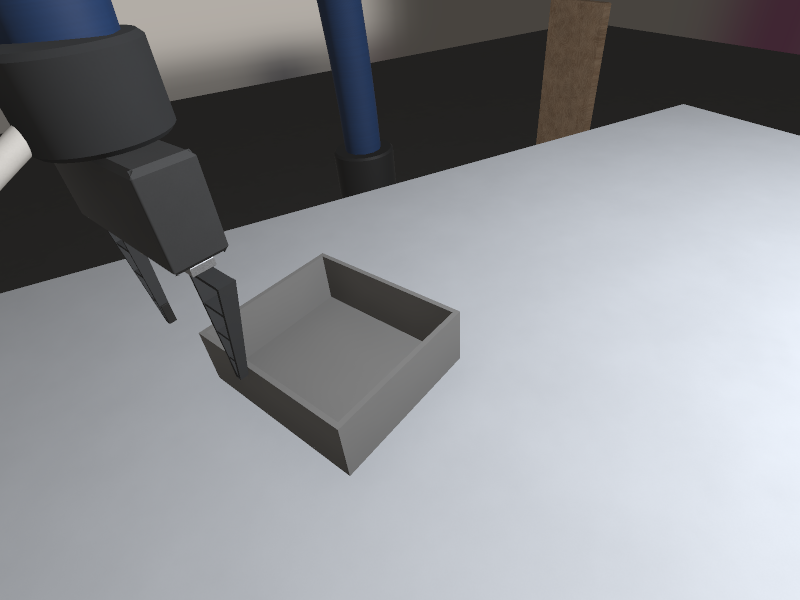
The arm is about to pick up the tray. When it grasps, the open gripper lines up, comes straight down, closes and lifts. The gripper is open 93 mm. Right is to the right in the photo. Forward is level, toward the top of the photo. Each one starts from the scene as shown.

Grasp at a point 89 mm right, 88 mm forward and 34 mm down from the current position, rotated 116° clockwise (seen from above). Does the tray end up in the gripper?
No.

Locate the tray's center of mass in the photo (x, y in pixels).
(335, 352)

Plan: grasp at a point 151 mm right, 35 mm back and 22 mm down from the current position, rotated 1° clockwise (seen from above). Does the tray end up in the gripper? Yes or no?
Yes

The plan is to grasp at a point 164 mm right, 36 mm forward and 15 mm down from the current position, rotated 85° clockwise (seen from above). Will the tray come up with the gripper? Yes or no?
Yes
